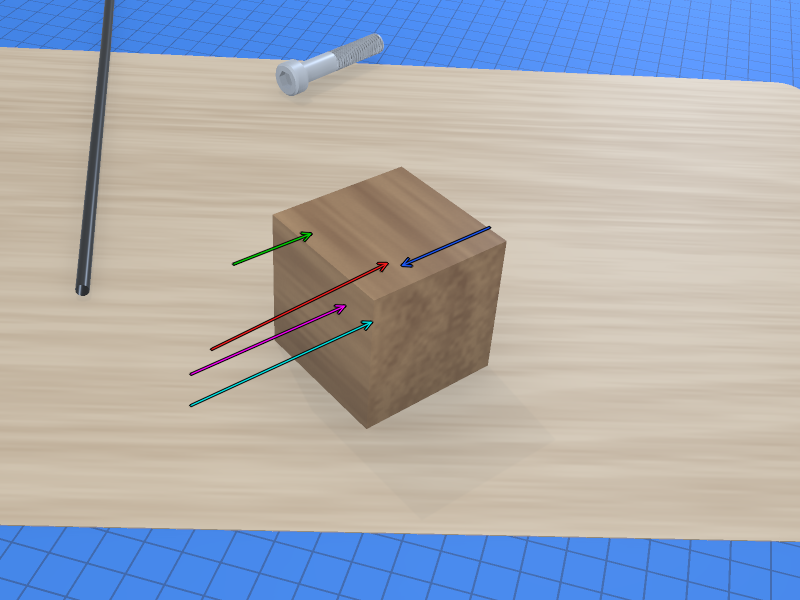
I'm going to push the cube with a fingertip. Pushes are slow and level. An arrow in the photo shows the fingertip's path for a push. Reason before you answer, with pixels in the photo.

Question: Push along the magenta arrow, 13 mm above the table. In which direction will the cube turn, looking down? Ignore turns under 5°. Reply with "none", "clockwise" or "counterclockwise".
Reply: Center of mass: (384, 293)
Path: (191, 374) to (344, 306)
Looking along the push, its line passes 14 mm left of the center of mass.
Pushing on the left turns it clockwise.
Answer: clockwise
